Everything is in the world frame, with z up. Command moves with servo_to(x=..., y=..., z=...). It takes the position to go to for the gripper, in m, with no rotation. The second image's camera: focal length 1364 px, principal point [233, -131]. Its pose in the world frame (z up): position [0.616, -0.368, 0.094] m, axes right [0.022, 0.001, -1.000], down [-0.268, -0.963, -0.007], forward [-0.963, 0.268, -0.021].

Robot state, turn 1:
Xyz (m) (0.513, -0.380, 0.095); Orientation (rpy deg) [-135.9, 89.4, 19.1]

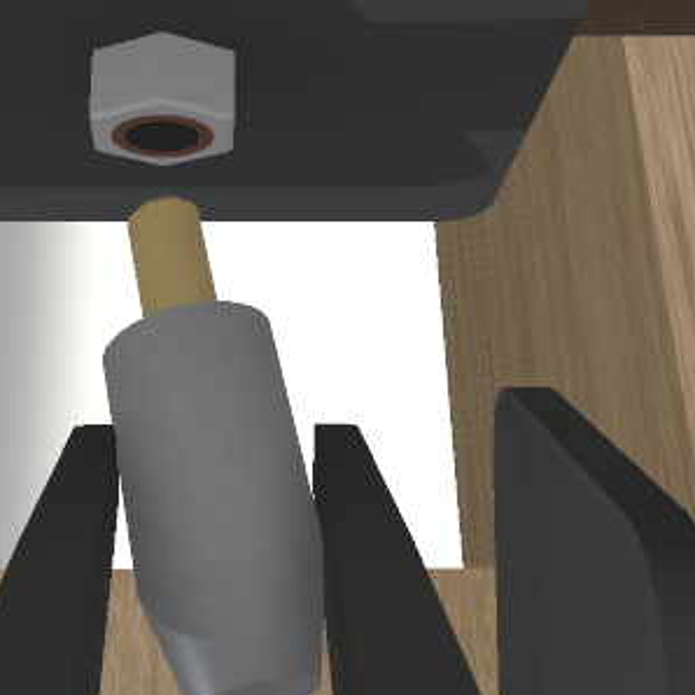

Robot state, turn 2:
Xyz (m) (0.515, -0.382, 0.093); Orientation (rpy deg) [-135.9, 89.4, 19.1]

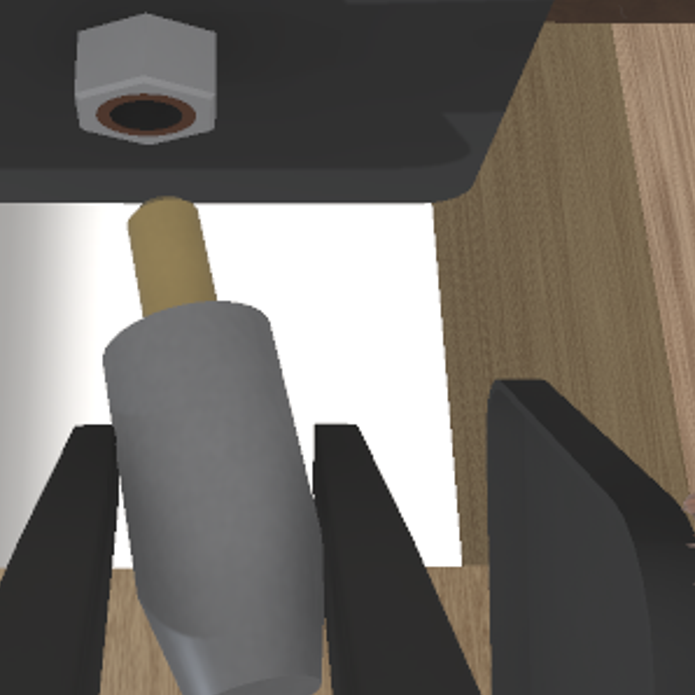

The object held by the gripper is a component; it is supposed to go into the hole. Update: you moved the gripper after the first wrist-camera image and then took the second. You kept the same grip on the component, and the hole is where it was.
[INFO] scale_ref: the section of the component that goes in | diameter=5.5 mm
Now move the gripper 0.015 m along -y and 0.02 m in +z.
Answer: servo_to(x=0.515, y=-0.397, z=0.113)
